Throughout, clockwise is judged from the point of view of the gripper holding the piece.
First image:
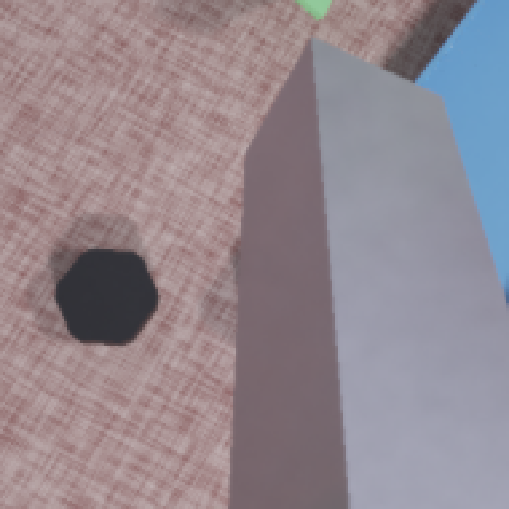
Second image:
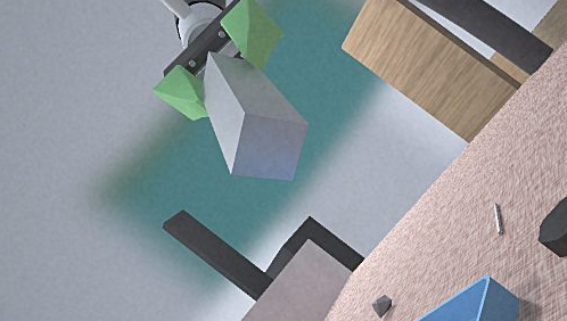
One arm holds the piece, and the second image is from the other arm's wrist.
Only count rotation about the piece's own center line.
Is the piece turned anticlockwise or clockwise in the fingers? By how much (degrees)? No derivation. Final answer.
Clockwise, 31°
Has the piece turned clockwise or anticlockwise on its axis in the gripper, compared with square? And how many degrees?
Clockwise, 31°
